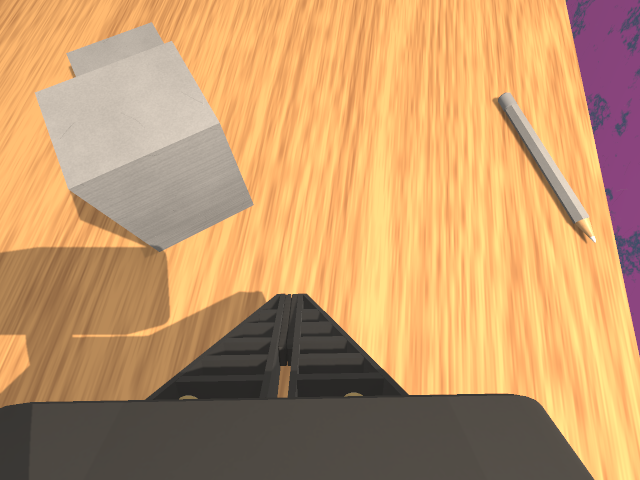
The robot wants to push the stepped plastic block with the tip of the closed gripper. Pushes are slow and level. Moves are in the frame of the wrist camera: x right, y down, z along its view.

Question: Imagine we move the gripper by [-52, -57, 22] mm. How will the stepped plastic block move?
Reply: It slides along with almost no turn.
